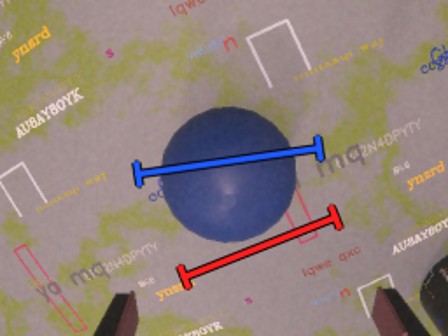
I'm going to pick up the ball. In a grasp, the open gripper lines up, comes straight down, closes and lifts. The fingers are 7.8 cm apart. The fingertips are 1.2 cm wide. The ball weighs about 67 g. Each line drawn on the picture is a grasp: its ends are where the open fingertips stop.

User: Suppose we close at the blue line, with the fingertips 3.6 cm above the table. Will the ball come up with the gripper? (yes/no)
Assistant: yes
